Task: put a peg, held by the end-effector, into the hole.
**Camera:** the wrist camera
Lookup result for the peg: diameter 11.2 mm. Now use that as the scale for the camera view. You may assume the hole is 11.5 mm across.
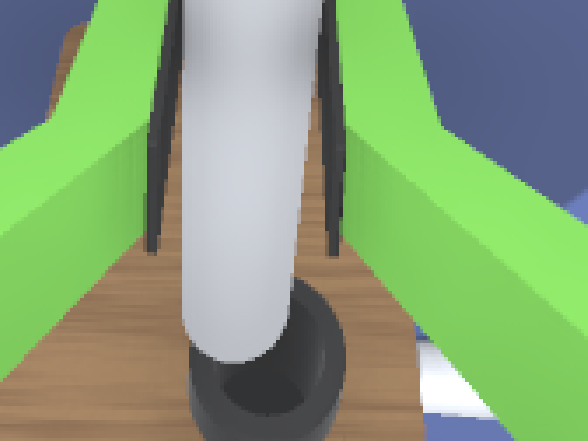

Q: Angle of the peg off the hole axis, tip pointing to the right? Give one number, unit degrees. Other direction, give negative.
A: 1
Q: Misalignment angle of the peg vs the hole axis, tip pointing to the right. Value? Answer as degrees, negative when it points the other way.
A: 1
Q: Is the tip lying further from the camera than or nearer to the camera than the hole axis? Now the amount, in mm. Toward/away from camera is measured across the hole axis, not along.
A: Further, 3 mm
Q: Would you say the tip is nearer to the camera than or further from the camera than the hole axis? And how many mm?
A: Further, 3 mm
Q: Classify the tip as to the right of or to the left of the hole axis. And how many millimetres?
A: Left, 4 mm
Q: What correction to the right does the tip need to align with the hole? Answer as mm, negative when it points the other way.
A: 4
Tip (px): (235, 302)
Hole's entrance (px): (268, 350)
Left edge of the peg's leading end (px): (182, 296)
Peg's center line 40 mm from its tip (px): (249, 55)
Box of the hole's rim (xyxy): [212, 291, 324, 415]
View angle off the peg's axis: 26°
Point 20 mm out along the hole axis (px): (282, 242)
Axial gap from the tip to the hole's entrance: 1 mm
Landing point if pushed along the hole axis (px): (234, 309)
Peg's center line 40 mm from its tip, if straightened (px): (257, 55)
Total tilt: 1°
